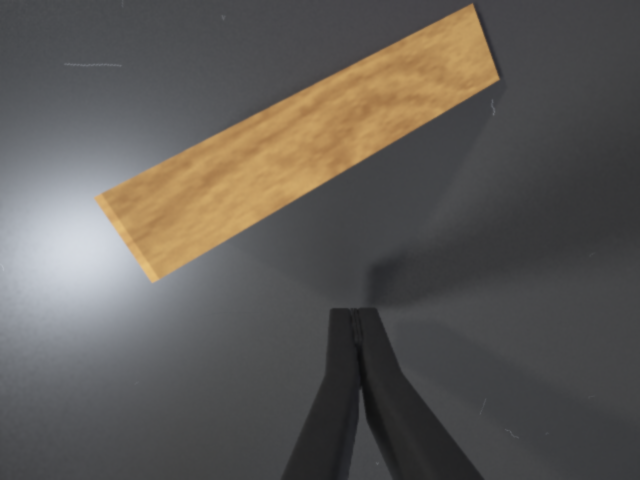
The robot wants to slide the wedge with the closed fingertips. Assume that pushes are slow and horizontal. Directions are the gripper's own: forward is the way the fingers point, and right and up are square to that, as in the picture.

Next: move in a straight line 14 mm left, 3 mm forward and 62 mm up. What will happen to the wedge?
It slides, and turns counterclockwise by about 35° (seen from above).

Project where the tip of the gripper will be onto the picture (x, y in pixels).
(304, 120)

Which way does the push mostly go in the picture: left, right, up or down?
up

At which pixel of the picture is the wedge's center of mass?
(279, 153)
